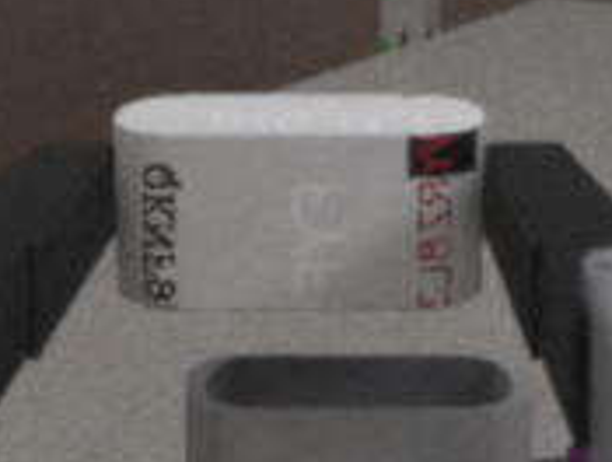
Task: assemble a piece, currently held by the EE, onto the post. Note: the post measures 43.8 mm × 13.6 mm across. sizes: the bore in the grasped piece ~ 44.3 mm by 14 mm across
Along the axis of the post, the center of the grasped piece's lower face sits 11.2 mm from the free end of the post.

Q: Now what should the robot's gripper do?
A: Move the piece 7 mm right and 4 mm towards the camera. Then slide it straight on.
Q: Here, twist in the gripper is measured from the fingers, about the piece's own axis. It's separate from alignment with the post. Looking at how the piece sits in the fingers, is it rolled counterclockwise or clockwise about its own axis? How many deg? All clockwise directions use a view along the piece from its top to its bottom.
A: 0°
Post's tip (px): (359, 380)
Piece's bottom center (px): (300, 280)
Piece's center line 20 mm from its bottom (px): (300, 128)
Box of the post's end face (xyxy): [185, 353, 533, 411]
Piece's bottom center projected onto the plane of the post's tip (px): (300, 364)
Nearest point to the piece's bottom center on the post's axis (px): (359, 294)
